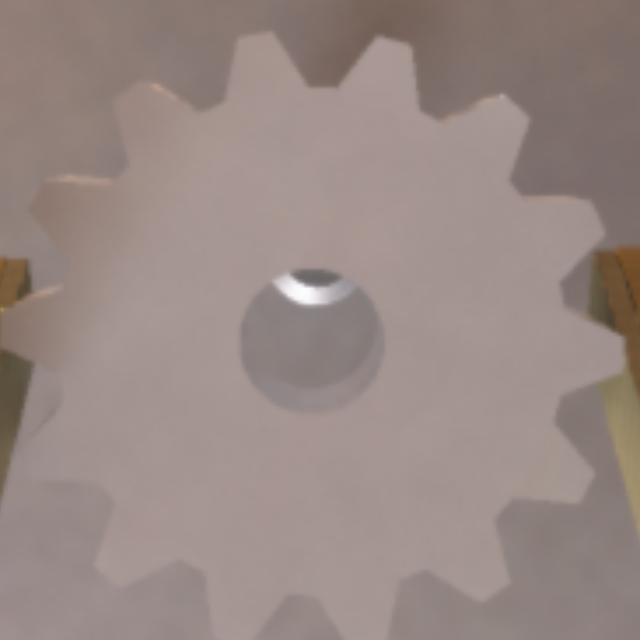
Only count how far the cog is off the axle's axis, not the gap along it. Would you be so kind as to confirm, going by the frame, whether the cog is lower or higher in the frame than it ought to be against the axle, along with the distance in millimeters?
Lower, 6.4 mm
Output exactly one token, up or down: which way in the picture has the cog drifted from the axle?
down
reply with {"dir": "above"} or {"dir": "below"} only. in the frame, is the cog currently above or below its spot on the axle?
{"dir": "below"}
